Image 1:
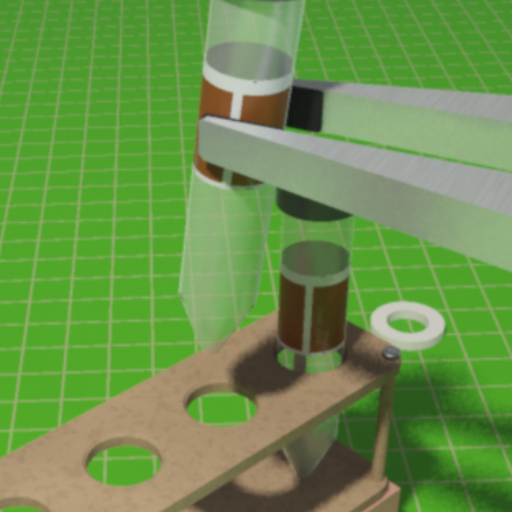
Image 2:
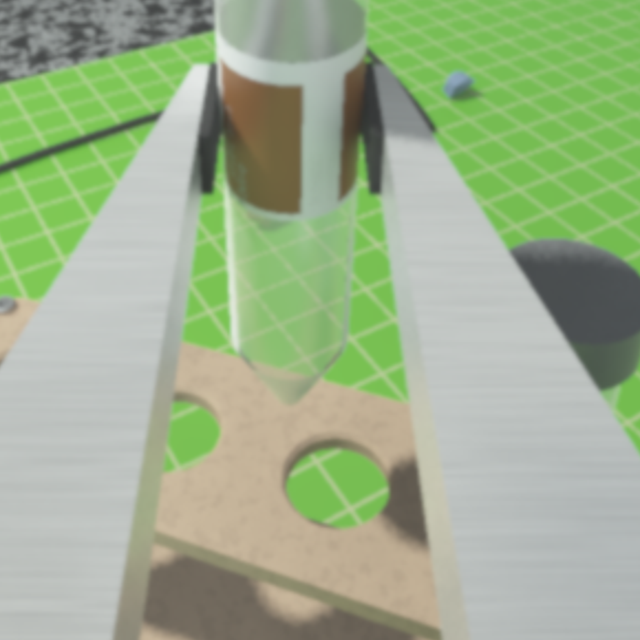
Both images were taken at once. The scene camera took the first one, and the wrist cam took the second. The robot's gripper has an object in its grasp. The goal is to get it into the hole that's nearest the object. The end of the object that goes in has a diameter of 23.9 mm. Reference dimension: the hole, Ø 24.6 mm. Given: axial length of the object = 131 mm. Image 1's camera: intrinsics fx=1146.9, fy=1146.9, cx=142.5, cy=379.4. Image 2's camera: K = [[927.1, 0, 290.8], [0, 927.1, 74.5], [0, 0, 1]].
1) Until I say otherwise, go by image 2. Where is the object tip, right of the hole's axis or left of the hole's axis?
left
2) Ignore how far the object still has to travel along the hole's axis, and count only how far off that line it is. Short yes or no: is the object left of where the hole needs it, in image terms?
Yes
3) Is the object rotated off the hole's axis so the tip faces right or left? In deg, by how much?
0°
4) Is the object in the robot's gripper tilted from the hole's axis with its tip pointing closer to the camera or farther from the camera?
farther
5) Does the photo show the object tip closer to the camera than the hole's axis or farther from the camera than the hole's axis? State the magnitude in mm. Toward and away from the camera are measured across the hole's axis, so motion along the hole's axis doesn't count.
closer, 2 mm
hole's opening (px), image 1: (222, 401)
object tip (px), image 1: (210, 348)
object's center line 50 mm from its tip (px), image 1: (228, 213)
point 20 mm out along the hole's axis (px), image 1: (222, 354)
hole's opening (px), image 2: (337, 478)
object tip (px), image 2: (289, 393)
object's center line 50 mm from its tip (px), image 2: (290, 231)
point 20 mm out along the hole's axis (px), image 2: (339, 419)
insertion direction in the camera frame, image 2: [0.00, 0.87, 0.49]
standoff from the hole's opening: 30 mm
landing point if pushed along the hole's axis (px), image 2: (289, 483)
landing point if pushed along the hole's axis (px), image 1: (210, 421)
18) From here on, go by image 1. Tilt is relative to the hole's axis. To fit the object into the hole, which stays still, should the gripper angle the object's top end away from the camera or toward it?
Angle the top end 3 degrees away from the camera.
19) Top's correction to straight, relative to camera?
3° away from the camera.
